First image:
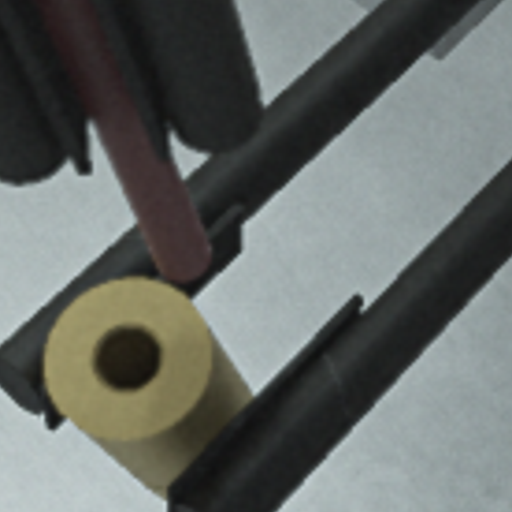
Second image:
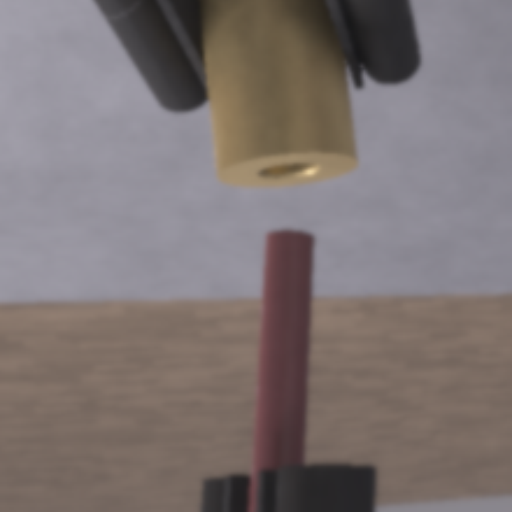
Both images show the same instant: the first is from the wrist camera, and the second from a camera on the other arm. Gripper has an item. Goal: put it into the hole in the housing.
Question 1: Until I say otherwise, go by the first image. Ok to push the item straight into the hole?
No. Tilt the item's tail end 10° down in the image, pivoting on its tip. Shift the item 6.9 mm left and 7.4 mm down in the image. Then push it straight in.
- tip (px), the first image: [184, 257]
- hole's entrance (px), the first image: [128, 358]
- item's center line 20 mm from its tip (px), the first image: [136, 145]
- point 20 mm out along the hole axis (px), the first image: [77, 300]
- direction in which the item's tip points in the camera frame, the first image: [-0.01, 0.47, 0.88]
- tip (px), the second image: [290, 236]
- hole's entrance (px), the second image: [289, 171]
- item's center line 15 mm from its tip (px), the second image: [283, 371]
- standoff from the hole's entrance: 9.8 mm
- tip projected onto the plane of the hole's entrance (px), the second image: [280, 150]
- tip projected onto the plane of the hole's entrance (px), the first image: [203, 287]
